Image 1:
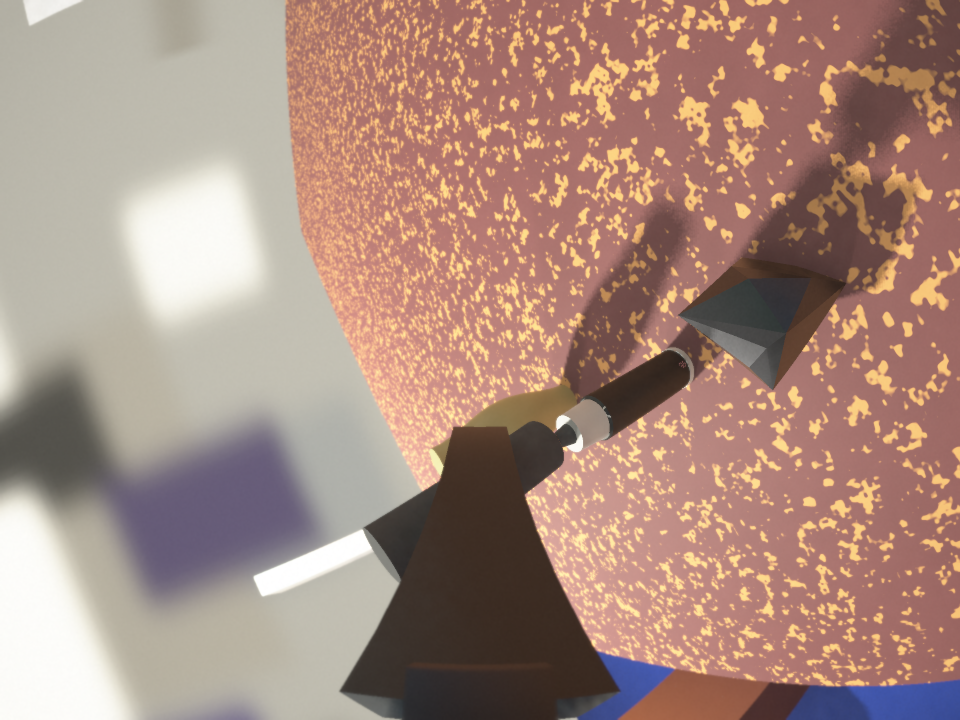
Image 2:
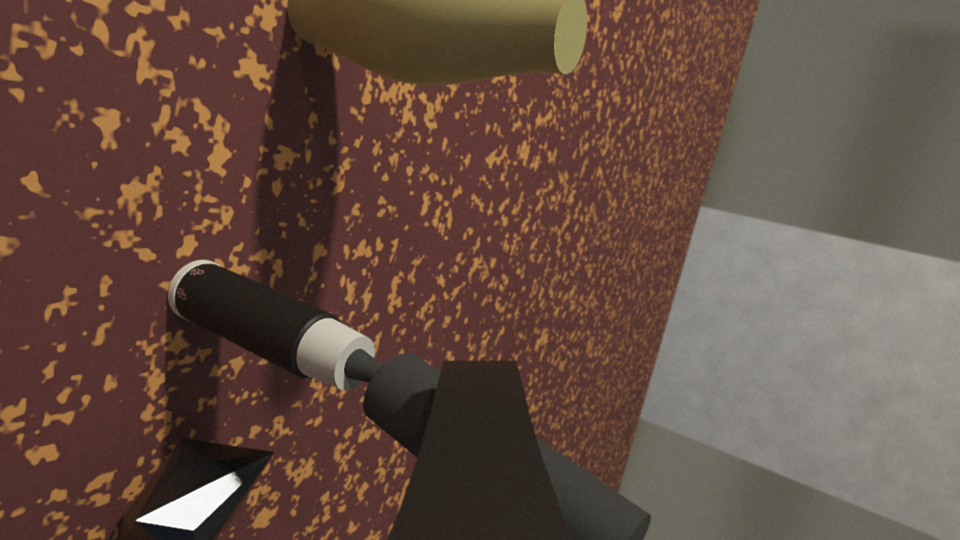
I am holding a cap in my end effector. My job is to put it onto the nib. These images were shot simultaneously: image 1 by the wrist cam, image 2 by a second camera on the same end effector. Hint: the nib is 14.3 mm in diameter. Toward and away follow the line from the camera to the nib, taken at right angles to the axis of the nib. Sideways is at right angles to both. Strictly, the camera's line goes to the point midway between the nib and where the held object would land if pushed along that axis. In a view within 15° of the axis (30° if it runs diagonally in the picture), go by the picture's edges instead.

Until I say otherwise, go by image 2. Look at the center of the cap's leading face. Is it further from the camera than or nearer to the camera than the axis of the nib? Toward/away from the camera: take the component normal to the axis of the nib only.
further
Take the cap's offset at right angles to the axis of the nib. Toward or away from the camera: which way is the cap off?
Away from the camera
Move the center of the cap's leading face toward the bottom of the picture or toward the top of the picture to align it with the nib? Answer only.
up
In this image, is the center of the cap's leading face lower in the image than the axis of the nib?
yes
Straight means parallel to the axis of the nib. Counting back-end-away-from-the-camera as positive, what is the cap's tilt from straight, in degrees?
-2.9 degrees
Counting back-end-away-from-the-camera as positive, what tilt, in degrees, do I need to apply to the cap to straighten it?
2.9 degrees
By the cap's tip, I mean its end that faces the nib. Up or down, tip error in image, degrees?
Up 9.0°
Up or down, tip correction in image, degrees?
Down 9.0°
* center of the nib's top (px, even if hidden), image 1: x=551, y=444
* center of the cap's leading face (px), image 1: x=543, y=444
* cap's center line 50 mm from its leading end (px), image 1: x=407, y=539
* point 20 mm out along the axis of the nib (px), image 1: x=497, y=474
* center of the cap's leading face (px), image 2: x=392, y=386
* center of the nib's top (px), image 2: x=380, y=375
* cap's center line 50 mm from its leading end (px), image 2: x=584, y=529
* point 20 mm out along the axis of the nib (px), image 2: x=454, y=410
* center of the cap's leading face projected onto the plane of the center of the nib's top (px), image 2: x=381, y=381
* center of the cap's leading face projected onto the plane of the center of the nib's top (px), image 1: x=551, y=440
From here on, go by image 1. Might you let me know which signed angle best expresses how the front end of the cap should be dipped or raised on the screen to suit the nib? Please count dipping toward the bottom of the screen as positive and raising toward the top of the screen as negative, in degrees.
+6.0°
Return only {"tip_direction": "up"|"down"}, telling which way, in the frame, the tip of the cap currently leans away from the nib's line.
{"tip_direction": "up"}
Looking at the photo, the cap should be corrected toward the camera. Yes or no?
No
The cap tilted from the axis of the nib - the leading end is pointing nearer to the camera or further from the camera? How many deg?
further, 7.3°
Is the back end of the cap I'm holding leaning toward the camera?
Yes.
